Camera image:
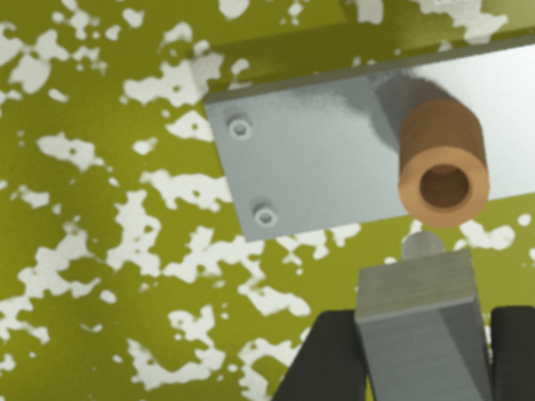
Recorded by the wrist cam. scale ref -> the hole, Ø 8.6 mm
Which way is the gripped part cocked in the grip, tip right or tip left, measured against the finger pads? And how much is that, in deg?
Left, 1°
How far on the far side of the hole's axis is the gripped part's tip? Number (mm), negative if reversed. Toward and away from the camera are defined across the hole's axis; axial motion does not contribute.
1.2
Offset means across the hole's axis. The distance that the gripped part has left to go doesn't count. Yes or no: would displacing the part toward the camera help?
Yes
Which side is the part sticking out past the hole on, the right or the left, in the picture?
left
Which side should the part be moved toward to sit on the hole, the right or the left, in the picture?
right
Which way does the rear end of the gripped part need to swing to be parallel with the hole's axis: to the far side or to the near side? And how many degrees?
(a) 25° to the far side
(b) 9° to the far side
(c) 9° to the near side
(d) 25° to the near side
b
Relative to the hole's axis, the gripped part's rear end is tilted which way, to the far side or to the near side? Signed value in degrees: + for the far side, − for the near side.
-9
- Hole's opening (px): (444, 188)
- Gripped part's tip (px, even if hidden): (422, 249)
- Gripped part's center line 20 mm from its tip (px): (424, 305)
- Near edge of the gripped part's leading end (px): (422, 232)
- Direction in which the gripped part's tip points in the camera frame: [-0.06, -0.27, 0.96]
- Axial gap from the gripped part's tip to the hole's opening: 17.5 mm
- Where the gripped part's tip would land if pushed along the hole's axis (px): (422, 195)
